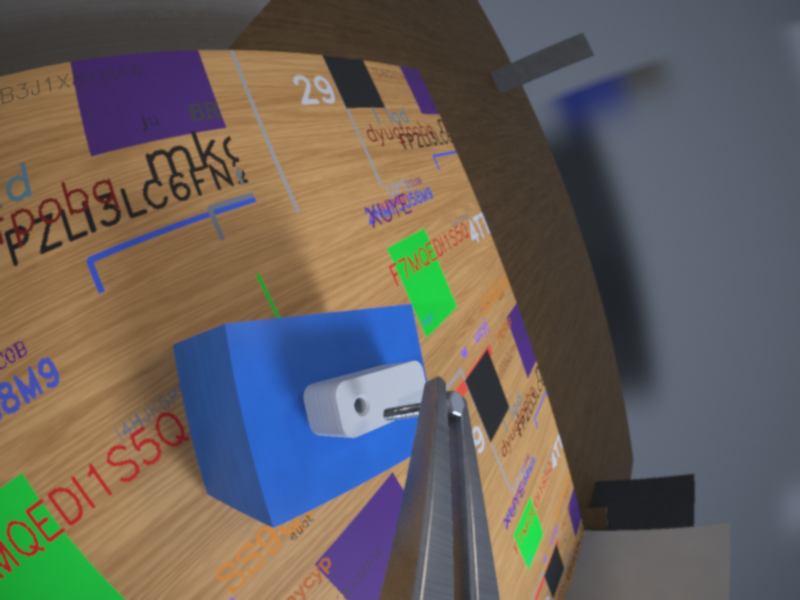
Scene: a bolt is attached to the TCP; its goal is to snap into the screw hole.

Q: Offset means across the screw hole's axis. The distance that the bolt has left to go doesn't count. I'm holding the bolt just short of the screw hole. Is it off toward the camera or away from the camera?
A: It's off away from the camera.

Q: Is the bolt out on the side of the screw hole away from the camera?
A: Yes

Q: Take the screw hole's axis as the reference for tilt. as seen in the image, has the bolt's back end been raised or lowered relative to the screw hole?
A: it's been raised.

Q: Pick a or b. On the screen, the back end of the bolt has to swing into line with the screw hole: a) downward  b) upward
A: a

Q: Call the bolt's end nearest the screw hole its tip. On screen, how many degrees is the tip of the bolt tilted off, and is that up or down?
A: 5.6°, down

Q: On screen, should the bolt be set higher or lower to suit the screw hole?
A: higher

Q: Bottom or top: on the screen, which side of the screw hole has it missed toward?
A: bottom

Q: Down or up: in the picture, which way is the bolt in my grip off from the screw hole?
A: down
